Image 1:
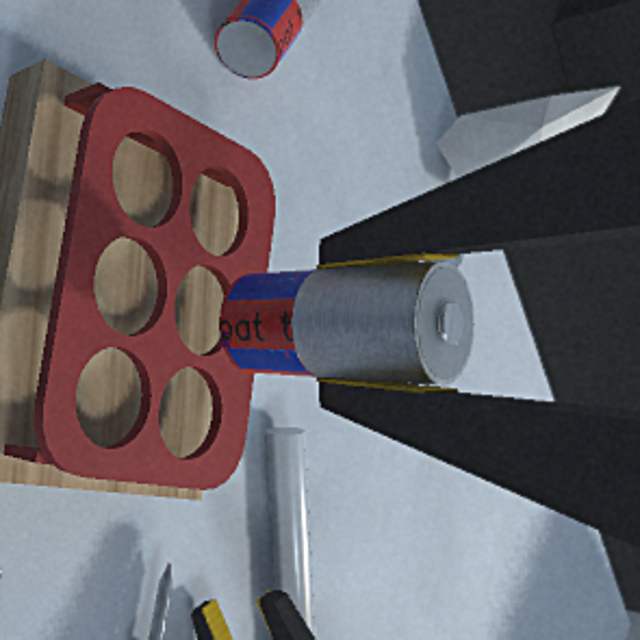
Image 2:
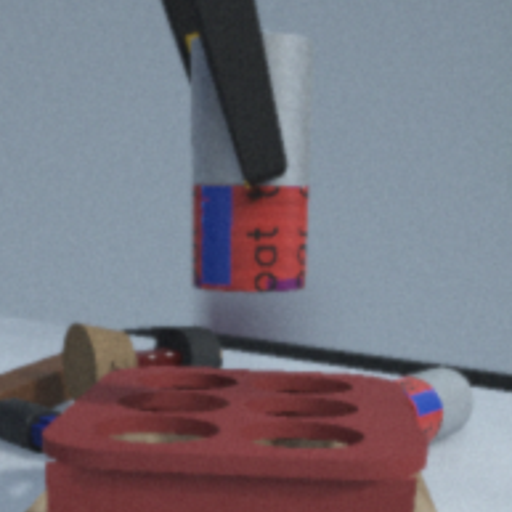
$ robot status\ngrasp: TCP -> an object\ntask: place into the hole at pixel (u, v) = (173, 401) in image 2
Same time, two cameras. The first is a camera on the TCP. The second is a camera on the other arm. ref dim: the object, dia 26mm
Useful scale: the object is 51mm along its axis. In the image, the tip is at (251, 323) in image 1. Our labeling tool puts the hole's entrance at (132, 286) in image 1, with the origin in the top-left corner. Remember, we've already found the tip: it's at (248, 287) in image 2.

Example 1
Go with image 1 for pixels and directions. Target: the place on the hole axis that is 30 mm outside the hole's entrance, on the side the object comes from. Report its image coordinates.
(216, 281)

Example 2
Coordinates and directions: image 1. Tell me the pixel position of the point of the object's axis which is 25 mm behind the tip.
(337, 323)

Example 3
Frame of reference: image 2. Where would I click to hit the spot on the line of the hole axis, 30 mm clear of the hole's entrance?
(174, 274)

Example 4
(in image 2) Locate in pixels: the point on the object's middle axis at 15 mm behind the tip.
(249, 217)

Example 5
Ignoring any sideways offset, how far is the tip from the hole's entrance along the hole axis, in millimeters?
28 mm

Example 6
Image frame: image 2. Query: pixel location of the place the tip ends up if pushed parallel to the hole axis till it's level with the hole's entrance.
(244, 409)

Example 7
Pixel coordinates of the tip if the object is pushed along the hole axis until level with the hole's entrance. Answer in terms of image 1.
(172, 323)

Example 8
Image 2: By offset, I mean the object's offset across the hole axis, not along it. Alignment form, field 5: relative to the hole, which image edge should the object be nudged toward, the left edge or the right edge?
Left edge

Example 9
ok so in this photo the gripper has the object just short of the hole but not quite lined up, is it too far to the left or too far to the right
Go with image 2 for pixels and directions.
too far to the right

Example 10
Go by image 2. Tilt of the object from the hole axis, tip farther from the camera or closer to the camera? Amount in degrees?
0°

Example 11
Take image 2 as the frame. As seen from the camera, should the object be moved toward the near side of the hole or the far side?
far

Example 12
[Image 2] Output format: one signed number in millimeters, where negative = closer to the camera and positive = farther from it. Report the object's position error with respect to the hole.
-8

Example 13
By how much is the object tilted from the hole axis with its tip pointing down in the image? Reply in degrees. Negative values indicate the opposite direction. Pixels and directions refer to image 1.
0

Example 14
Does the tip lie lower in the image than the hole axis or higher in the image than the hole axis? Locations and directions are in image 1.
Lower

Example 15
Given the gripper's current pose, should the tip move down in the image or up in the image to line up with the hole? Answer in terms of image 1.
Up
